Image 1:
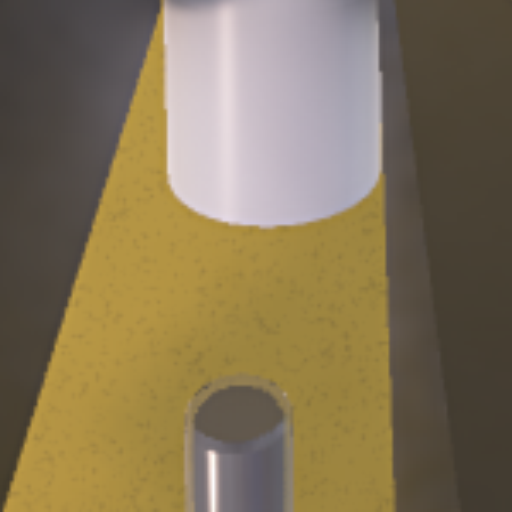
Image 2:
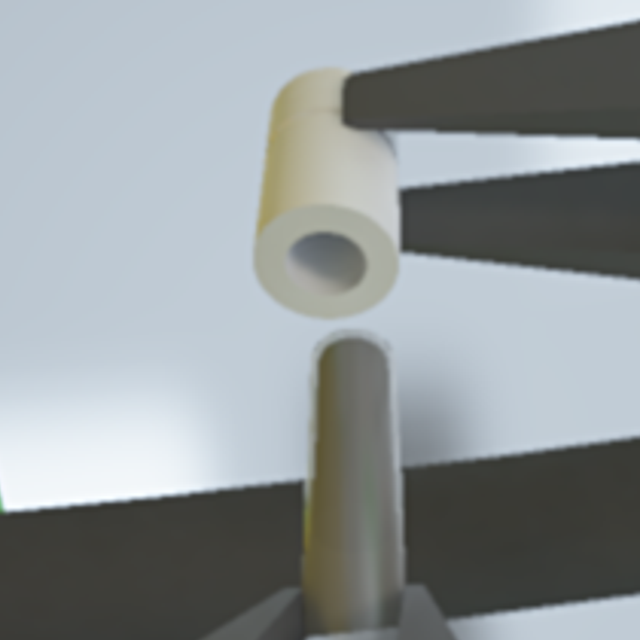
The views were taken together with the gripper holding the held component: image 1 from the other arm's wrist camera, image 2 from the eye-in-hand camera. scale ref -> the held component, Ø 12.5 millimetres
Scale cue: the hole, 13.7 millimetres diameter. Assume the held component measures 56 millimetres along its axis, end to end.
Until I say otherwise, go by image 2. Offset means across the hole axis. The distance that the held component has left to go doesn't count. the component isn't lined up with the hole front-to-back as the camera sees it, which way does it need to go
back, away from the camera
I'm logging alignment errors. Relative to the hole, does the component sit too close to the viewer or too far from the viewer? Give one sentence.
It sits too close to the viewer.
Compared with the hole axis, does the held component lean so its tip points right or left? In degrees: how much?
left, 1°
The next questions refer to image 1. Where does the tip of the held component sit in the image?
(238, 406)
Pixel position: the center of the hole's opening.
(274, 166)
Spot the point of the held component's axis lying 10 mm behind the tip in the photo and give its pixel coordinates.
(239, 486)
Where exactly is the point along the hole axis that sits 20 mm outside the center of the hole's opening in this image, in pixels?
(276, 324)
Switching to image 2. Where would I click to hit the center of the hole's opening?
(326, 264)
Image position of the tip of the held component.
(353, 356)
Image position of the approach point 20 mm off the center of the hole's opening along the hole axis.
(322, 347)
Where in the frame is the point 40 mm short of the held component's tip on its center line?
(353, 582)
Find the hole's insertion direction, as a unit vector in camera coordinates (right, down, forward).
[-0.04, -0.75, 0.66]
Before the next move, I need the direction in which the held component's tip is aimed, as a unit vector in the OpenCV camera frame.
[-0.05, -0.75, 0.66]
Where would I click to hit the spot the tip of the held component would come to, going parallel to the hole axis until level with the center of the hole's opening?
(355, 243)
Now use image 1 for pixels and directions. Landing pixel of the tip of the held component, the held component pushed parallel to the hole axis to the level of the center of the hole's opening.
(234, 190)
